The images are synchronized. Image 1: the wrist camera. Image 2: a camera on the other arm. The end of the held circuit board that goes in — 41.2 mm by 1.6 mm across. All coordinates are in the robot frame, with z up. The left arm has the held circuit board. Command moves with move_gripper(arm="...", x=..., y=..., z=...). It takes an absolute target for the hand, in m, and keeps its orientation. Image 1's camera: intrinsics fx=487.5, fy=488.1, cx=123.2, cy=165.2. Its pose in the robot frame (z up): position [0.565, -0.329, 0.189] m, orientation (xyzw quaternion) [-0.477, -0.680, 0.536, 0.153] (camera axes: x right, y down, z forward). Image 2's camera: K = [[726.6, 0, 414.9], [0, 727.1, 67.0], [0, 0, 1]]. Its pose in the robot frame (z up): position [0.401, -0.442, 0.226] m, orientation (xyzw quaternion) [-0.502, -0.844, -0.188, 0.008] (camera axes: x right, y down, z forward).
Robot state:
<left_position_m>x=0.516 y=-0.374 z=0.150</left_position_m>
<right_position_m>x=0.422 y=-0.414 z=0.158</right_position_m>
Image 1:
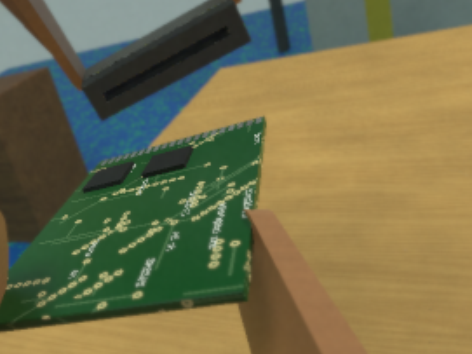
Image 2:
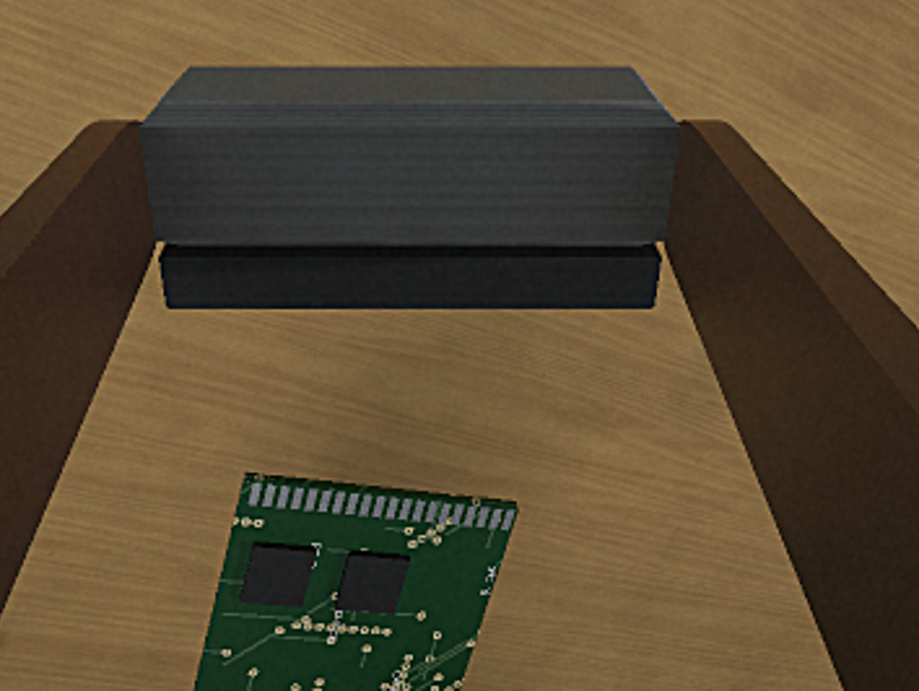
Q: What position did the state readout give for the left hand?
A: x=0.516 y=-0.374 z=0.150
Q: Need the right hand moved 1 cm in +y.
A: move_gripper(arm="right", x=0.422, y=-0.404, z=0.158)
